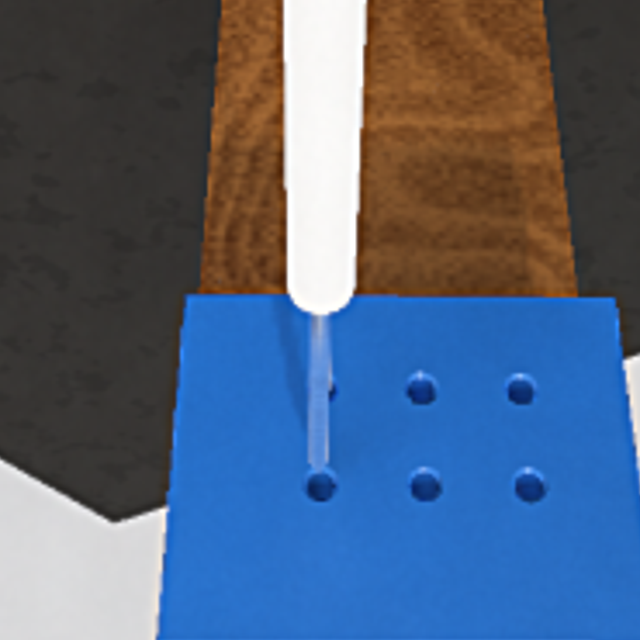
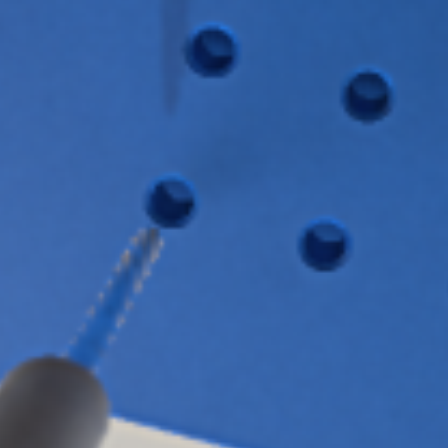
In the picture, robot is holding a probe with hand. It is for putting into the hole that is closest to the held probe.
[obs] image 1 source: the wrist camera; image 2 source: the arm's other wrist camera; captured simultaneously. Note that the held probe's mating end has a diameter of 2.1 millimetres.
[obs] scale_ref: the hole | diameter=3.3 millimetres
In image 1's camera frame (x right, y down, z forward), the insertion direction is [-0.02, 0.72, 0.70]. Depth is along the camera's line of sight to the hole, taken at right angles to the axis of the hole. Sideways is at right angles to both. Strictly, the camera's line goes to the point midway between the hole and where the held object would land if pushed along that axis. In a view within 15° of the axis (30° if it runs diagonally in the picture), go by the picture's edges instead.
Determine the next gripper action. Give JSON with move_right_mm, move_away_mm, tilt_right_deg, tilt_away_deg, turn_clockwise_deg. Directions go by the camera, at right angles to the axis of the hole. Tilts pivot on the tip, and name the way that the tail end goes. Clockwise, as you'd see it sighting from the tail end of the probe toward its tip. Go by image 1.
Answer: {"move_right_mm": 0.3, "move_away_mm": 1.1, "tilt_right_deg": 0, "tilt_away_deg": 0, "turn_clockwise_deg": 0}
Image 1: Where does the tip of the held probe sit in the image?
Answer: (318, 472)
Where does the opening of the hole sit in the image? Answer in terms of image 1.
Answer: (320, 483)
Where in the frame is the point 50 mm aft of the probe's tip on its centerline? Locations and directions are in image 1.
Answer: (321, 219)
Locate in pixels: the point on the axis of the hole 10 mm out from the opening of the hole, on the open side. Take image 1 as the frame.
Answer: (320, 442)
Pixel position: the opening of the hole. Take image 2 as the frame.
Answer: (171, 201)
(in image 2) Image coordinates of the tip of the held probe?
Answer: (155, 230)
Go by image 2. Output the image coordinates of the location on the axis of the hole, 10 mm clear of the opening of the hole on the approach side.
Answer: (152, 234)
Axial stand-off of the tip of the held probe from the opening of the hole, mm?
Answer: 5.1 mm
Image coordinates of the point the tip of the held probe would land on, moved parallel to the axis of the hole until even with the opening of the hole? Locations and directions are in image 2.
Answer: (164, 214)
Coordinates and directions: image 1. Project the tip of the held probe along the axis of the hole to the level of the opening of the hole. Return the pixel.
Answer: (318, 492)
